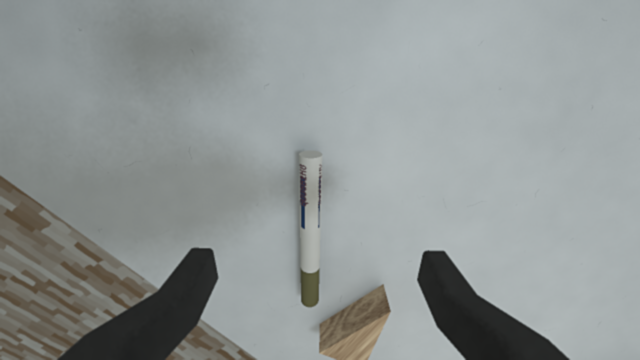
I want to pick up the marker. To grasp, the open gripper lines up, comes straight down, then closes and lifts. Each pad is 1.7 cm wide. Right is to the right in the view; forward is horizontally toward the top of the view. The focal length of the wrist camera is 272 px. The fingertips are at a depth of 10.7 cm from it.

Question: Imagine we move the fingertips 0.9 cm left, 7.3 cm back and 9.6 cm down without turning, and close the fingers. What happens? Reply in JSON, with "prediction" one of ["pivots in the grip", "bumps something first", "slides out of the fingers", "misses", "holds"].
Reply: {"prediction": "holds"}

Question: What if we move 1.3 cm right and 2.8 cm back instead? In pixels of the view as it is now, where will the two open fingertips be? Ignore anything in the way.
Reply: [255, 314] and [438, 316]

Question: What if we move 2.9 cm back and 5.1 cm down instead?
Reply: [253, 242] and [384, 243]

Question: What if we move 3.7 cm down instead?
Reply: [241, 214] and [396, 215]

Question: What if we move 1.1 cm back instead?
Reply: [220, 284] and [415, 286]

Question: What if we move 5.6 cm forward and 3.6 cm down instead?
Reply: [224, 102] and [412, 104]

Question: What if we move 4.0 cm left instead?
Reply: [115, 264] and [318, 266]

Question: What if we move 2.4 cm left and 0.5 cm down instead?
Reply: [161, 256] and [356, 258]
